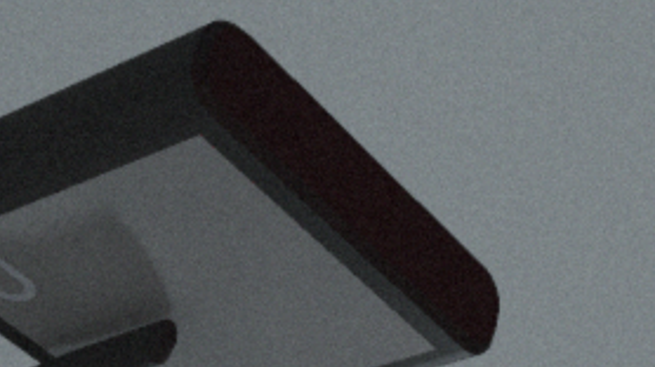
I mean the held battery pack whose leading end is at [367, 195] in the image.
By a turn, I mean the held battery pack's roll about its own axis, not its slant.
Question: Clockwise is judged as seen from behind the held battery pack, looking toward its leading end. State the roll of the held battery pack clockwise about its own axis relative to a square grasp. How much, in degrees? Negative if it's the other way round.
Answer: -19

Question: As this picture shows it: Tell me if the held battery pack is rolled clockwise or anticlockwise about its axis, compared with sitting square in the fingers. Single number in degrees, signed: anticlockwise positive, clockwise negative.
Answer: -19

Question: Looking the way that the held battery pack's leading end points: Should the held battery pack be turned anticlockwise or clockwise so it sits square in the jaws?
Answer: Clockwise

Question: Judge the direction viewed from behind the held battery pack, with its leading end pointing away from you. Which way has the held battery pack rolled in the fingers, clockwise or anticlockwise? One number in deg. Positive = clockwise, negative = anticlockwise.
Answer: -19
